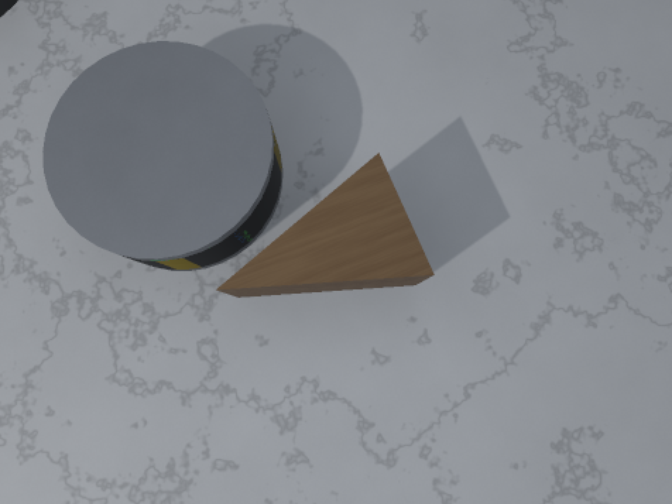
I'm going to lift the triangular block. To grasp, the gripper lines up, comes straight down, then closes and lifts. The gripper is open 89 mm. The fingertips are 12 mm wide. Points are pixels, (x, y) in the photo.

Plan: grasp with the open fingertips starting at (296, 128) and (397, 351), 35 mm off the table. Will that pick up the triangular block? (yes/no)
yes
